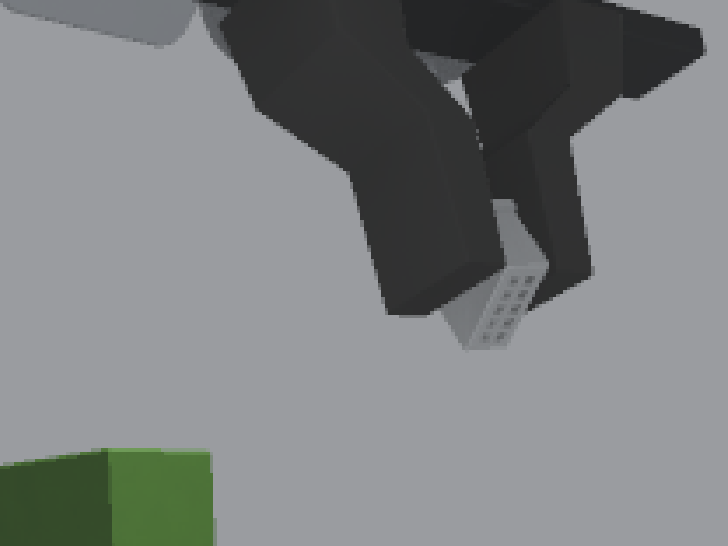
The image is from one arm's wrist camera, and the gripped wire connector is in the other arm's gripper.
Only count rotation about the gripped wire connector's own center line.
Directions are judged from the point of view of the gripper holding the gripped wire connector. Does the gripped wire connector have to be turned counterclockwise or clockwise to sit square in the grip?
Counterclockwise

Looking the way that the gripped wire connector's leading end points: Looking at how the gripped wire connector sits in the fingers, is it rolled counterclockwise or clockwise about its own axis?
Clockwise

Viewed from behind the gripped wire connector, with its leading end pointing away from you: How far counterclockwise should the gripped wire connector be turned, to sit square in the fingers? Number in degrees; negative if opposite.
10
